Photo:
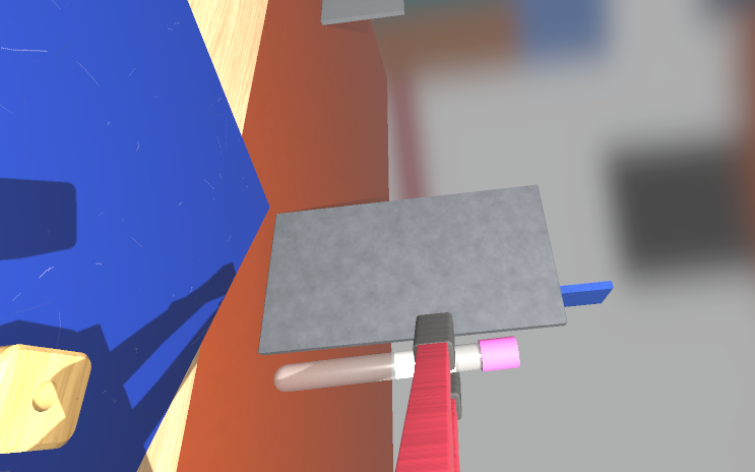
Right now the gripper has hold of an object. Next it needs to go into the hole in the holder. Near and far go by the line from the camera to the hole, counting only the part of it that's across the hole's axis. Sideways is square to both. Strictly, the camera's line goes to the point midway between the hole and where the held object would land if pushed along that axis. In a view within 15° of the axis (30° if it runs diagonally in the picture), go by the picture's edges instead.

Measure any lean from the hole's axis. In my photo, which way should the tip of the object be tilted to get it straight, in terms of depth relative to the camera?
Away from the camera

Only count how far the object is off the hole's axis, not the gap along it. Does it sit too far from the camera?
No.

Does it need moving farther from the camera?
Yes.

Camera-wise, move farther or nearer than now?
Farther

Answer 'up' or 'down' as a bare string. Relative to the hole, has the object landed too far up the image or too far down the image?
down

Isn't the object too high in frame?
No
